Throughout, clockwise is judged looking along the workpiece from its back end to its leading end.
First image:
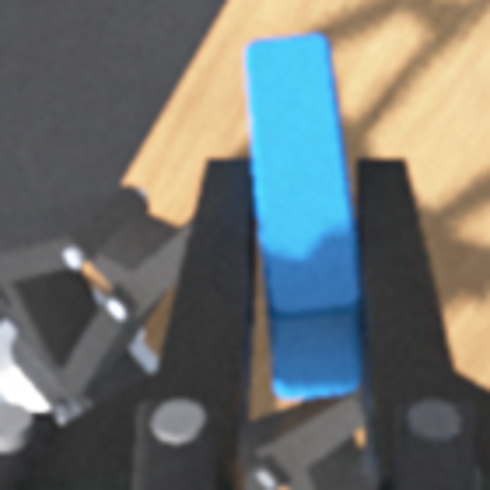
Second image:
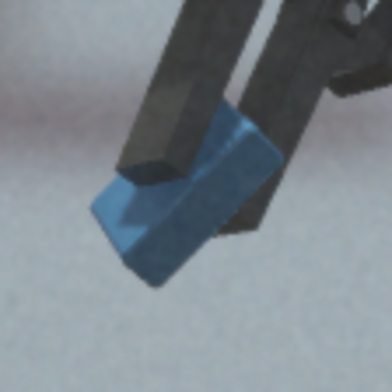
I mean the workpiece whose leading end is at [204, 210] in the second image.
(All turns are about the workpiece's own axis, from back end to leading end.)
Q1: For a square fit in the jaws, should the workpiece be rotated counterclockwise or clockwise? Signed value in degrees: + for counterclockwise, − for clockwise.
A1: -6
